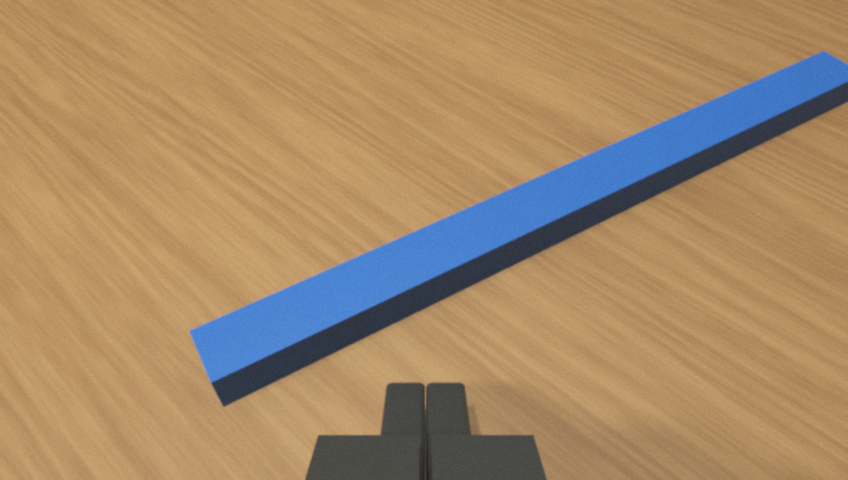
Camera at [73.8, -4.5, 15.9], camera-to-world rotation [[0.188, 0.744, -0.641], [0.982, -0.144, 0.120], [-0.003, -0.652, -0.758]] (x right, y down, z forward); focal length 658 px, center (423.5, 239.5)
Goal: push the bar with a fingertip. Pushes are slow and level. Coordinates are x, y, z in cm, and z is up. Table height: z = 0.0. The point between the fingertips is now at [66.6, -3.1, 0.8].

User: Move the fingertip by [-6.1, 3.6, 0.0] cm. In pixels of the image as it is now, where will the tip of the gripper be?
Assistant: [501, 215]

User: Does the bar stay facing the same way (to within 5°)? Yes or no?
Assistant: No

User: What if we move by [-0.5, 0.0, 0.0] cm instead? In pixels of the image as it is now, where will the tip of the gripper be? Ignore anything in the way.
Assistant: [422, 396]
